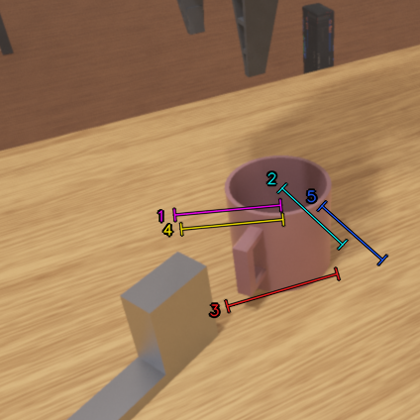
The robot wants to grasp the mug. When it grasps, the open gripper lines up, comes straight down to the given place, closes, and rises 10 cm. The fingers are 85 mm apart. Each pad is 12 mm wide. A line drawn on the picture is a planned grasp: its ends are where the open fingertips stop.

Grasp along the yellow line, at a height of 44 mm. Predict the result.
It's held firmly, and lifts cleanly.
